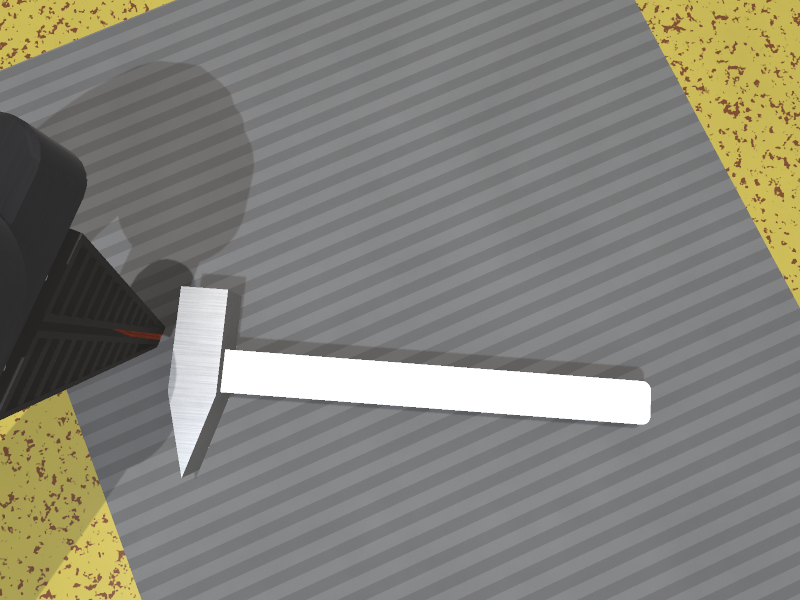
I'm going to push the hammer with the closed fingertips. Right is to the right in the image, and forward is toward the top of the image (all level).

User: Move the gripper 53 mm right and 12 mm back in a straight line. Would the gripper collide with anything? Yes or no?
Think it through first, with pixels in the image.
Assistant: Path of the gripper's tip: (148, 332) to (239, 353)
Height above the table: 15 mm to 15 mm
After 10 mm, a finger hits the hammer at (177, 325).
Answer: Yes
